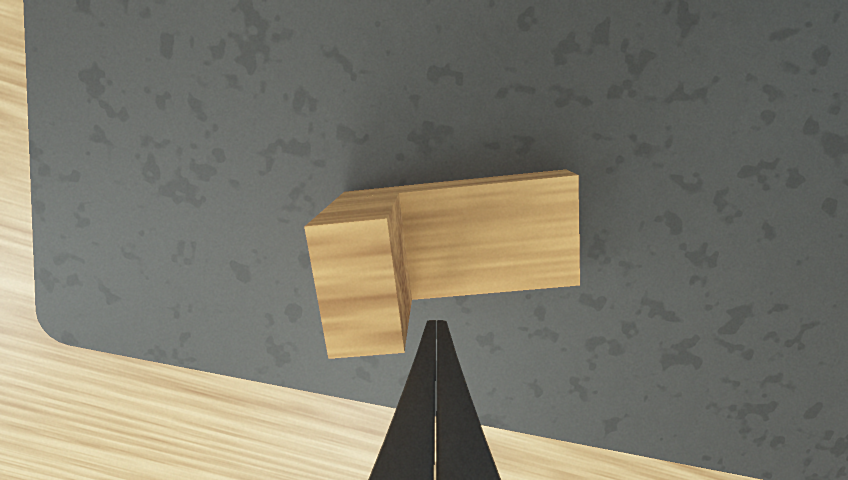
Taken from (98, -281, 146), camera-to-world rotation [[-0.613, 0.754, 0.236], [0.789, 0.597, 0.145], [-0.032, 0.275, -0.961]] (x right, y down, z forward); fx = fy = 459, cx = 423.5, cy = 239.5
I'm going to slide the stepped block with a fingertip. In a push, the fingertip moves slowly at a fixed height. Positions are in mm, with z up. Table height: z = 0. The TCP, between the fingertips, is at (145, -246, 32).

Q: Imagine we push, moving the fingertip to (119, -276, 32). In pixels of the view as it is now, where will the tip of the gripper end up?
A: (406, 190)

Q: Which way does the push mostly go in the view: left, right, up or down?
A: up

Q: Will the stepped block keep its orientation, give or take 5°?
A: Yes

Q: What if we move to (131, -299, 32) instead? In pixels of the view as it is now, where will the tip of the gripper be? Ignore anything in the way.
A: (301, 171)

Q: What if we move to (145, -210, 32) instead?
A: (533, 400)

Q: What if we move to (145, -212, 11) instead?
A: (517, 359)

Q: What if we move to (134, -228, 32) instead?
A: (510, 339)

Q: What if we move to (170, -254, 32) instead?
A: (358, 378)
